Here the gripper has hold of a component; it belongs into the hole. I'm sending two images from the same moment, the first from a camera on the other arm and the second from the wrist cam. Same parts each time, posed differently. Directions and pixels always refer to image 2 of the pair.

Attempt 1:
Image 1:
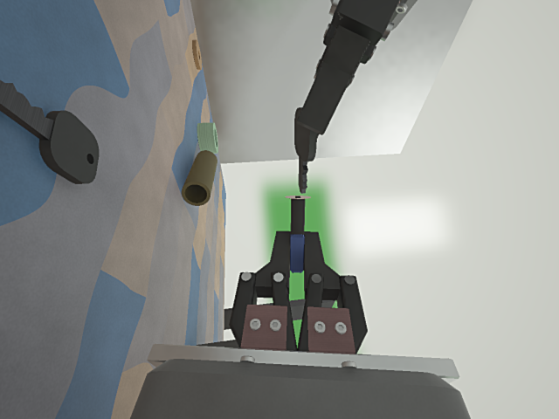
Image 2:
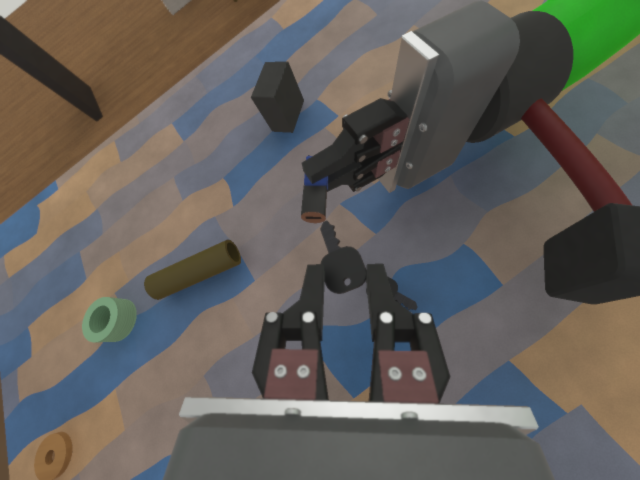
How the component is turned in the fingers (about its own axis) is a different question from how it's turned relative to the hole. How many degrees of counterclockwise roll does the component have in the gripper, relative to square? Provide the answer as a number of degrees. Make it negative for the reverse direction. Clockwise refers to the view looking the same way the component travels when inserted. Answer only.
17
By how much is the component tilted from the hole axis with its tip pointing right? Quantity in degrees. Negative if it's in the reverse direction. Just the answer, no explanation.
-21
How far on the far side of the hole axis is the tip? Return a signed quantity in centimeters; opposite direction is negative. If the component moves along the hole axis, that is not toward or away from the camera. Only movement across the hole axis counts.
-0.3
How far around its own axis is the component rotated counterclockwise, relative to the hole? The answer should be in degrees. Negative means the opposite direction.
17
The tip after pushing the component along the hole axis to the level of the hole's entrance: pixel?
(326, 216)

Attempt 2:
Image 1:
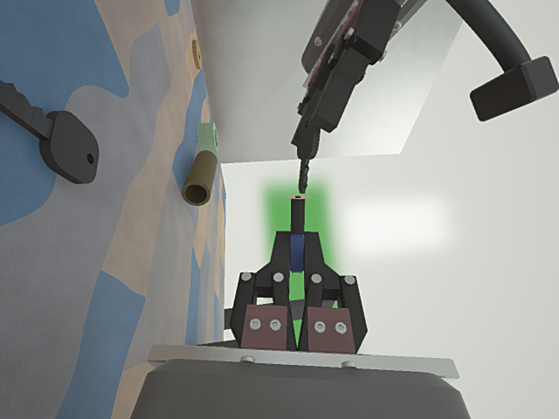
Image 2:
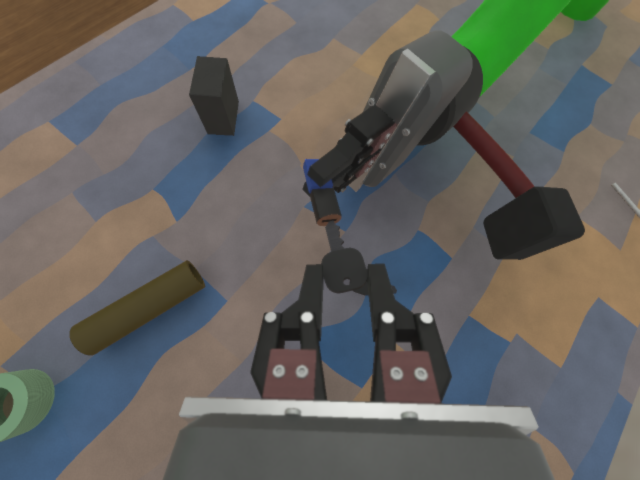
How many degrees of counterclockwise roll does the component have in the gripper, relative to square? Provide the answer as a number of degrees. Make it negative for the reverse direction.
3
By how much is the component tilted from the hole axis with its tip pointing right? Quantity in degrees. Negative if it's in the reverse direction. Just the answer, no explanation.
0
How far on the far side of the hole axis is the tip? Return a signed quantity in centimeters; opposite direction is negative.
-0.2
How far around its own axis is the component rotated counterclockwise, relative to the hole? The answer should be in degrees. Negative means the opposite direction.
20
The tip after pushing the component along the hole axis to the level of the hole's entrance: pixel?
(330, 218)
